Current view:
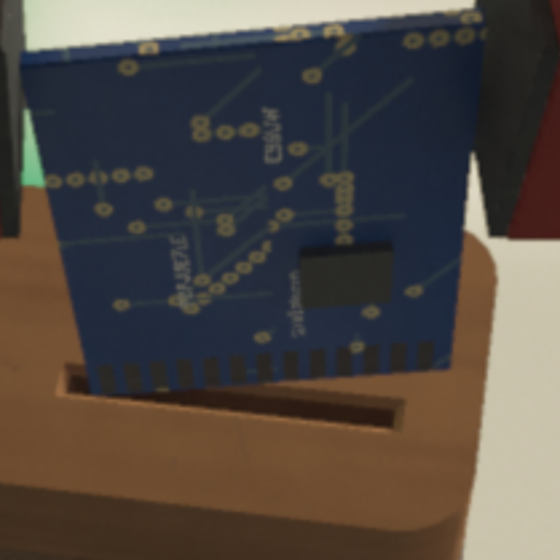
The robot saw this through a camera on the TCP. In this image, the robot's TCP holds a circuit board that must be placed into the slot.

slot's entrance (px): (227, 397)
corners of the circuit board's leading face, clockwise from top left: (92, 381), (448, 355), (450, 371), (92, 397)
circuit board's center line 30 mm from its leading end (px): (250, 79)
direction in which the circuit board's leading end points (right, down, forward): [0.12, 0.50, 0.86]
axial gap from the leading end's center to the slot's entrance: 9.3 mm
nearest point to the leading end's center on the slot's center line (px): (222, 332)
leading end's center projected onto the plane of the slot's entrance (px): (271, 439)
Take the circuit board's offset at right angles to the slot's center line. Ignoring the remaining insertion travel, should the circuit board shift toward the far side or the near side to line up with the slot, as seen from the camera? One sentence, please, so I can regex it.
It should shift toward the far side.
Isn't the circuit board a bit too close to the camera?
Yes
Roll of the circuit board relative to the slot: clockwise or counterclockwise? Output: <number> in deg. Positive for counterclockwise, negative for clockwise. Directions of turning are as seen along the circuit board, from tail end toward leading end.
12
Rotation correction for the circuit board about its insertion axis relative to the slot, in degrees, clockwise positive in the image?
+12
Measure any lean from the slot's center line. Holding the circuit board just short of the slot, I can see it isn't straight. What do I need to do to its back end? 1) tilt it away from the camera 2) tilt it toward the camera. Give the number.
2
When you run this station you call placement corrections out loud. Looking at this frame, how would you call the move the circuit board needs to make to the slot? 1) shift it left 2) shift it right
1
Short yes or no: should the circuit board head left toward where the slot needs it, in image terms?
Yes
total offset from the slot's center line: 5.5 mm
